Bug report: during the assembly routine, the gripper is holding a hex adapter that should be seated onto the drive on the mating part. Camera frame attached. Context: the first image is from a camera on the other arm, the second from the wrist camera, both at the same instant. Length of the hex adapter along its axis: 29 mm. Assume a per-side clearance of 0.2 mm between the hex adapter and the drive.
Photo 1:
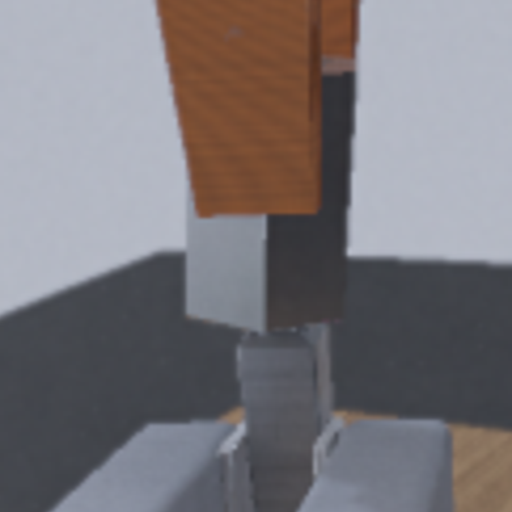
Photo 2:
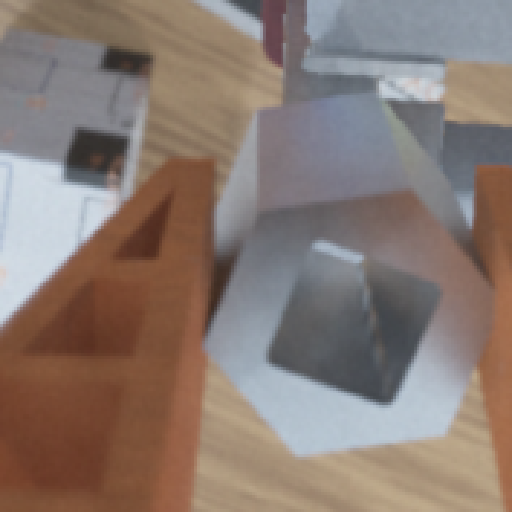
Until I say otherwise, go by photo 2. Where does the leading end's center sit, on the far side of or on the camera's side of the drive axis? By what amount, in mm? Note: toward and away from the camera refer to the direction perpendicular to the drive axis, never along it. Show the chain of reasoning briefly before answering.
Photo 2: leading end at (331, 197), drive at (331, 171)
Photo 1: leading end at (266, 303), drive at (281, 321)
Let g be the gap along the axis, d the offset away from photo 2's camera, and s the offset to the right in photo 2
s ≈ -0.1 mm
In photo 2 it looks 2.4 mm out along the axis: 0.39 g + 0.92 d = 2.4
In photo 1 it looks 2.3 mm out along the axis: 0.96 g + 0.04 d - 0.28 s = 2.3
Solving: g = 2.3 mm, d = 1.6 mm
So: Far side, 1.6 mm
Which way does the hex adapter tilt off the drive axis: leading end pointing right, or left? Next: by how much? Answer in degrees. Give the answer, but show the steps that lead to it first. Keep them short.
Leading end at (331, 197)
20 mm back along its center line: (345, 277)
If it were straight, that would be at (335, 303)
The difference has a component of 10.9 px right
At about 13.12 px/mm, that's 10.9 / 13.12 = 0.8 mm
Its tail end leans asin(0.8 / 20) = 2° that way, so its leading end points left
So: Left, 2°
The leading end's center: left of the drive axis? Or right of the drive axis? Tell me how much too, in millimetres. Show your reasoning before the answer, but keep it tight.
Leading end at (331, 197), drive at (331, 171)
Gap along the axis ≈ 2.3 mm
Pushed straight on, it lands at (330, 187)
Its miss has a component of 1.4 px left
Scale that way ≈ 11.01 px/mm
Offset = 1.4 / 11.01 = 0.1 mm
So: Left, 0.1 mm
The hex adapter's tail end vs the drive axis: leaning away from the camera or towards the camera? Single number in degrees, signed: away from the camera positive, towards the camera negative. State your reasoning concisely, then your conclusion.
If it were straight, the hex adapter would be seen about 24° from end-on
It's seen about 18° from end-on
Its tail end leans 24 - 18 = 6° towards the camera, so its leading end points away from the camera
So: -6
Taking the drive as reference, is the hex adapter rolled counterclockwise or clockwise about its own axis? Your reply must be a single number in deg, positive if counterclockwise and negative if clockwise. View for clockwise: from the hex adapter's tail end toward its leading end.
-20
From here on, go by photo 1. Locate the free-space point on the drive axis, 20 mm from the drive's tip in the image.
(270, 158)
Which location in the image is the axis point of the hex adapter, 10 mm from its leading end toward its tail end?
(268, 223)
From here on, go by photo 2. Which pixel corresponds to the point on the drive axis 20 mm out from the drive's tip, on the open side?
(335, 270)
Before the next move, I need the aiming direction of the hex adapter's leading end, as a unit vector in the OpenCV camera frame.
[-0.02, -0.20, 0.98]
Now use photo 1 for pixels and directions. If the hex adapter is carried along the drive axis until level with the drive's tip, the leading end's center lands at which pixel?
(268, 321)
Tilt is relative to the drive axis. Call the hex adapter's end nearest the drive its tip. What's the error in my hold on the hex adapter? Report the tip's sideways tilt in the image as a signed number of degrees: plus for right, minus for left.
-6°
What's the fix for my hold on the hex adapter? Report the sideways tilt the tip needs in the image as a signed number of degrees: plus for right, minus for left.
6°
